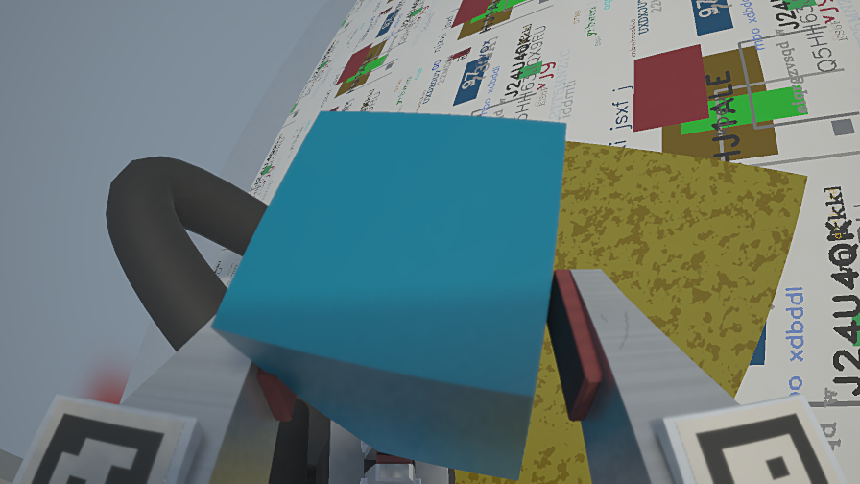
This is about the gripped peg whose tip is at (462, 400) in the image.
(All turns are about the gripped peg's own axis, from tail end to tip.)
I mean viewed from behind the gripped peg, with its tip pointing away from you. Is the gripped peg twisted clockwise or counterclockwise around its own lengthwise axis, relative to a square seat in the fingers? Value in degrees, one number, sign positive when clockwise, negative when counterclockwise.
14
